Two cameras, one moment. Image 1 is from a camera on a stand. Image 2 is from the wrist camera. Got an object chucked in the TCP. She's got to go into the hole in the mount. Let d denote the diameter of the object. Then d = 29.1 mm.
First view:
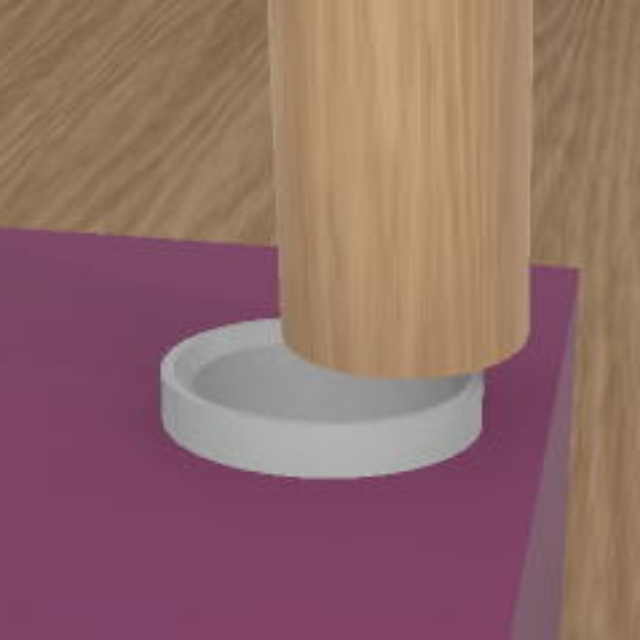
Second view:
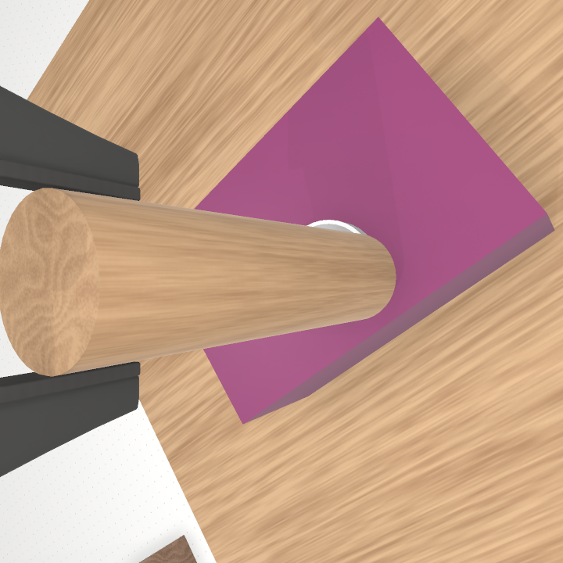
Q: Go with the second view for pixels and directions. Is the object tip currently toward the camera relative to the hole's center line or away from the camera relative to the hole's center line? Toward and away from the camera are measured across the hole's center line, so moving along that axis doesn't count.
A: toward
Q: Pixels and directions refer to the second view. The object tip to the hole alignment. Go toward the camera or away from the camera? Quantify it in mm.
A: 12 mm away
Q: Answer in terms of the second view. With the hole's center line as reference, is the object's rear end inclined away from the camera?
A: yes
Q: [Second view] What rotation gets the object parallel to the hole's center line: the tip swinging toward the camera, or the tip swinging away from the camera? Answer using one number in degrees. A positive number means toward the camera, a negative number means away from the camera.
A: -4
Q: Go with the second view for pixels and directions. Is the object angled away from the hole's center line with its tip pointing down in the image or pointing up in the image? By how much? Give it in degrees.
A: 1° up
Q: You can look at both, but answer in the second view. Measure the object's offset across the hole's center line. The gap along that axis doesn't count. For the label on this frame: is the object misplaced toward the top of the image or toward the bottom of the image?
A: Bottom
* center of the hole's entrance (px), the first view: (323, 368)
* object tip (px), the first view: (405, 330)
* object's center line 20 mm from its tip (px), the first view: (403, 166)
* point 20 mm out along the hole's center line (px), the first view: (324, 198)
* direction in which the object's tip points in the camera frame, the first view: [-0.03, 0.86, 0.51]
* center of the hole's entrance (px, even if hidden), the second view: (325, 272)
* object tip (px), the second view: (354, 276)
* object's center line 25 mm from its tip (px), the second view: (316, 277)
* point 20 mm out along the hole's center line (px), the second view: (297, 271)
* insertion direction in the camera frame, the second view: [0.52, 0.00, 0.85]
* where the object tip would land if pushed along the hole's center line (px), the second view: (357, 276)
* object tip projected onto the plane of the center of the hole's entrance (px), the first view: (405, 348)
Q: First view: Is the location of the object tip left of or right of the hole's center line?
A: right
